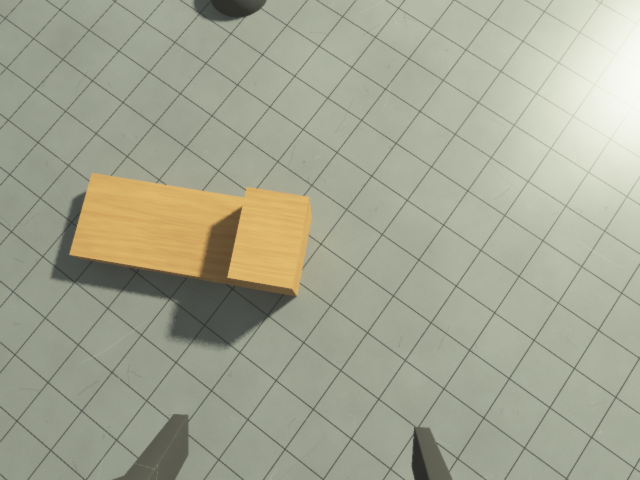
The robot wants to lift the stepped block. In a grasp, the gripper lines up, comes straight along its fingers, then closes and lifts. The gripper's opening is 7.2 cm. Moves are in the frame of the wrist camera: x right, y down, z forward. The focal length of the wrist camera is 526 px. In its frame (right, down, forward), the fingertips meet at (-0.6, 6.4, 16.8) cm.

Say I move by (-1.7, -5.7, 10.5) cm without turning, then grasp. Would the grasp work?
Yes.
